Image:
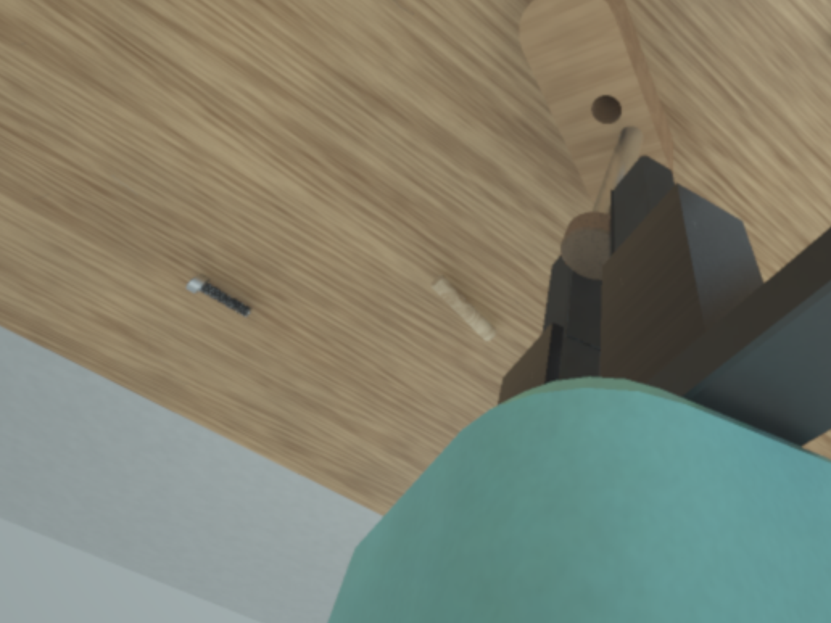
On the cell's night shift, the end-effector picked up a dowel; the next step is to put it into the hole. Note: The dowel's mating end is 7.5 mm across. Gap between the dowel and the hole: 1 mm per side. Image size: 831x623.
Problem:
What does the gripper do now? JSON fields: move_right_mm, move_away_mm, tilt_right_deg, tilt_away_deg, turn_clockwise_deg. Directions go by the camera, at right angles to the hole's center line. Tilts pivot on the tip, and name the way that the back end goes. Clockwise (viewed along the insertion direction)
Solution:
{"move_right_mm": -9.5, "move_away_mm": -4.7, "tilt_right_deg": 3, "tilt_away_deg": -6, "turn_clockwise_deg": 0}
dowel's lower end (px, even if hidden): (631, 135)
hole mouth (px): (606, 109)
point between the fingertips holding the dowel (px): (607, 220)
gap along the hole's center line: 4 mm
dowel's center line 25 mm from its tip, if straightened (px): (624, 174)
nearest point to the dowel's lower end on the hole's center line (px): (605, 114)
